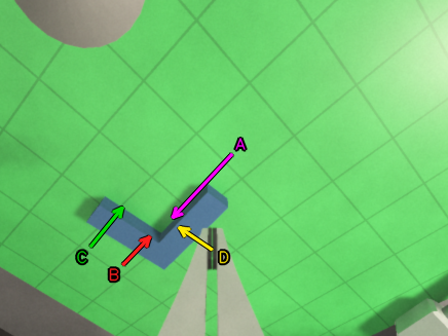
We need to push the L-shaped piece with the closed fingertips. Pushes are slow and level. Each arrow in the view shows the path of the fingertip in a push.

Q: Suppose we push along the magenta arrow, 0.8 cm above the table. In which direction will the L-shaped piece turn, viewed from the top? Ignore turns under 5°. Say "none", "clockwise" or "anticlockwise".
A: none
